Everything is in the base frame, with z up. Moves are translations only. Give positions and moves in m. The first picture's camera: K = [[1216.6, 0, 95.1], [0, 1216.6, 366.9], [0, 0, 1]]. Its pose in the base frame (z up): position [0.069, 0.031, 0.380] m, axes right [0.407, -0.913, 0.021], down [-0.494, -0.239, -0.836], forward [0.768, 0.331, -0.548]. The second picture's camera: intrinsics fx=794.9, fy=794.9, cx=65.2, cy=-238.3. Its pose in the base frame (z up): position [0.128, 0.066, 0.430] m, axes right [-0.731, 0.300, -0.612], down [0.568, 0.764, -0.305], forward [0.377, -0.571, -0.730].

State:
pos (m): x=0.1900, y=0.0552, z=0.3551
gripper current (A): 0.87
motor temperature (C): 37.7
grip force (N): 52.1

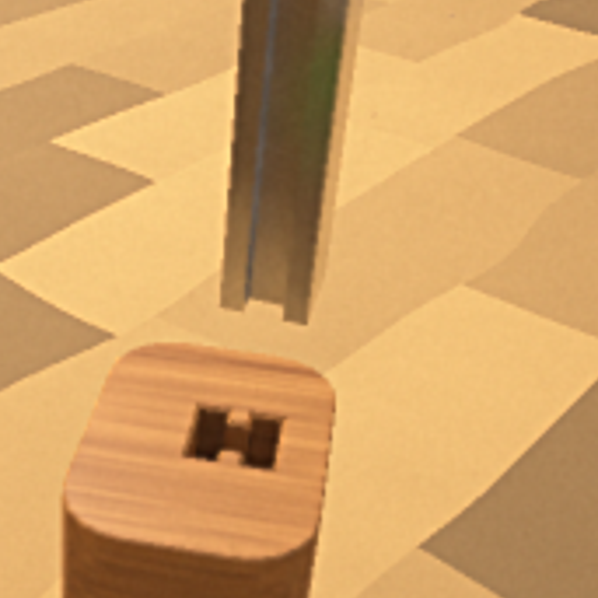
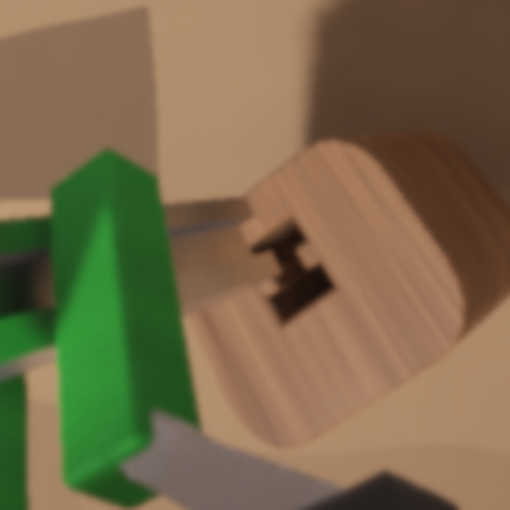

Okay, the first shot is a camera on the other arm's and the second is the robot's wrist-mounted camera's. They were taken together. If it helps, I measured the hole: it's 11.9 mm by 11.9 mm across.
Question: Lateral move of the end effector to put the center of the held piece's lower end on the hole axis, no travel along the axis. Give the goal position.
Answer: x=0.1966, y=0.0597, z=0.3551
